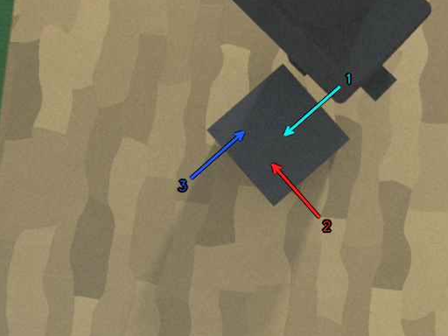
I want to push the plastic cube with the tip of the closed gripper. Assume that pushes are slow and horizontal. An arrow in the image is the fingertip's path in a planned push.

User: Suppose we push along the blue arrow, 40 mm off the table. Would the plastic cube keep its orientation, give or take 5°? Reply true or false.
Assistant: false
